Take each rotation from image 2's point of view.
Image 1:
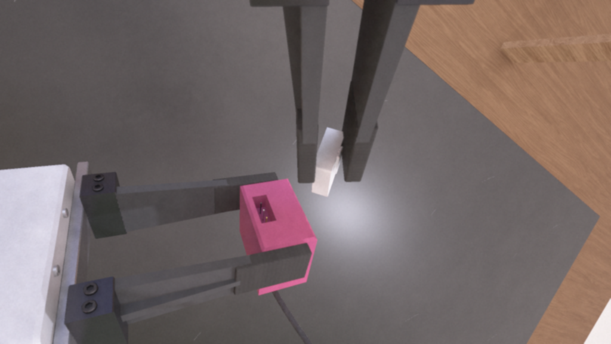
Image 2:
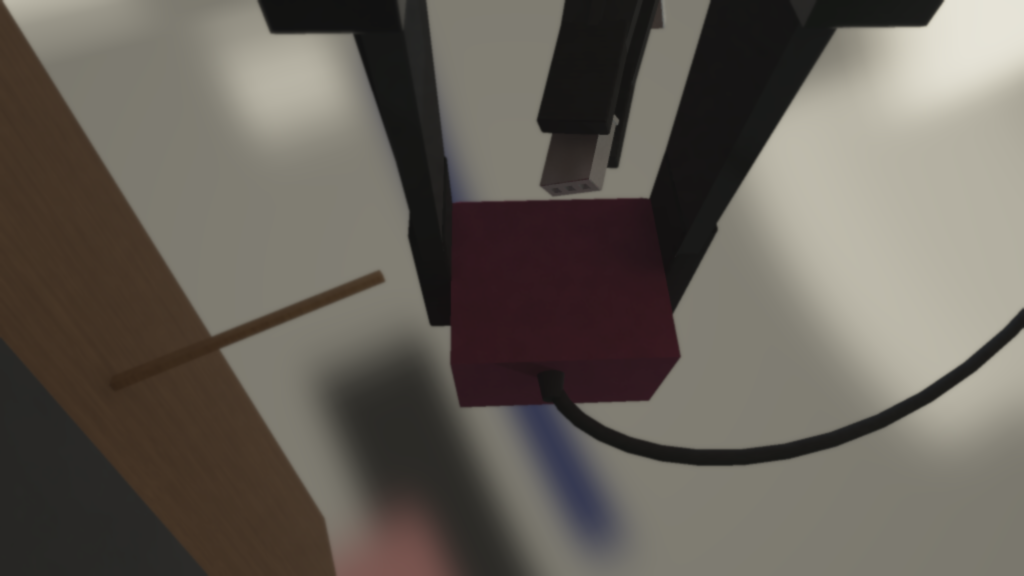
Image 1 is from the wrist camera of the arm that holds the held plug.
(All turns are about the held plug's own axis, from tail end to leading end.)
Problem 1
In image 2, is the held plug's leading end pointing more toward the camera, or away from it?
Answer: Toward
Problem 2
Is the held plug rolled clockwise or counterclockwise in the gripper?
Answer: Counterclockwise
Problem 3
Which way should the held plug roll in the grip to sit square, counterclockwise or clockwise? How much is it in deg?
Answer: Clockwise, 21 degrees
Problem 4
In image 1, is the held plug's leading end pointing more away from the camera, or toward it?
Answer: Away
